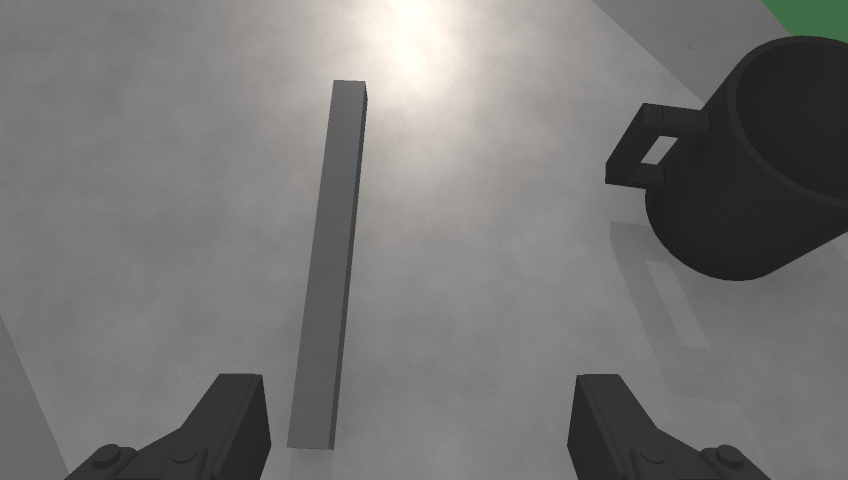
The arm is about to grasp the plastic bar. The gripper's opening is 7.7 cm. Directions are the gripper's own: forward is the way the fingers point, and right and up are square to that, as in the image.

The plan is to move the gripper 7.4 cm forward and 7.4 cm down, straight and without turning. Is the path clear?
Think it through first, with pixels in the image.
Path of the gripper's tip: (419, 410) to (419, 432)
Height above the table: 11.8 cm to 1.4 cm
After 9.5 cm, a finger hits the plastic bar at (327, 448).
Answer: No
